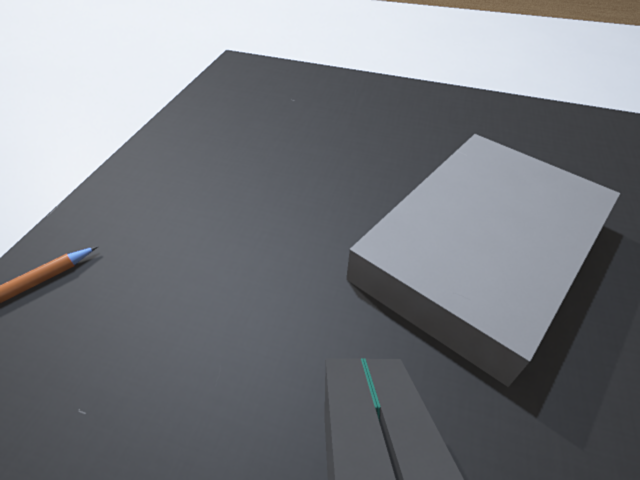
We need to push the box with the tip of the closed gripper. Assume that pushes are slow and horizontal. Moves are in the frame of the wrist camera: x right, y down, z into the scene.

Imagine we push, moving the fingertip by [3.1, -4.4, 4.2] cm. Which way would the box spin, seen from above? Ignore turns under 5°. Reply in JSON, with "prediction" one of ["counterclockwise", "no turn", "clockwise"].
{"prediction": "clockwise"}
